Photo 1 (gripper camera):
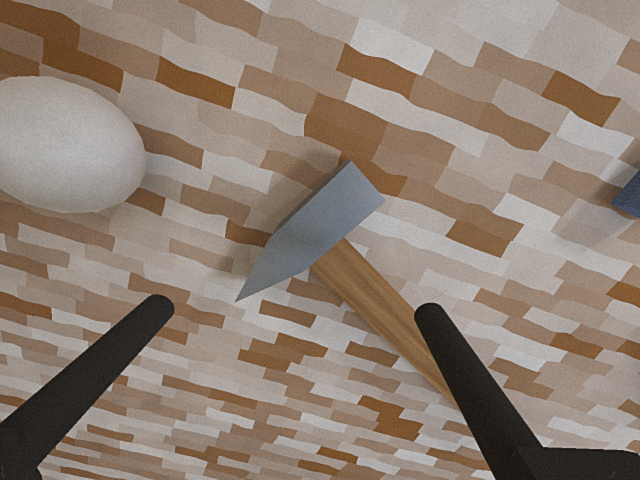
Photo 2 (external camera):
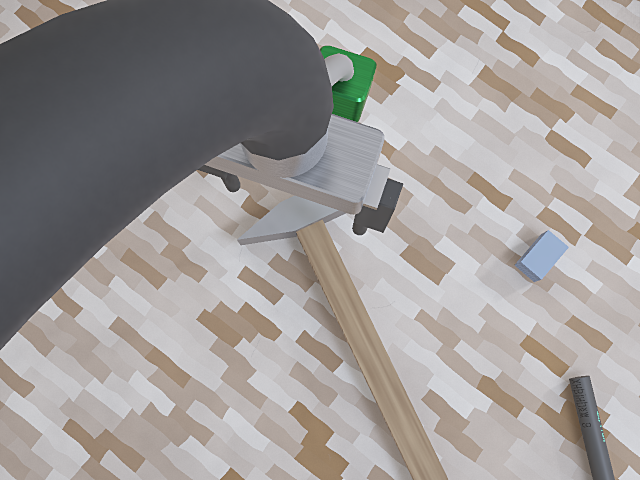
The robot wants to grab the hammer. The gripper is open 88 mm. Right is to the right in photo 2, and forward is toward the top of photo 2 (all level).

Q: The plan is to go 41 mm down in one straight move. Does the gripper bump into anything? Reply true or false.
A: false
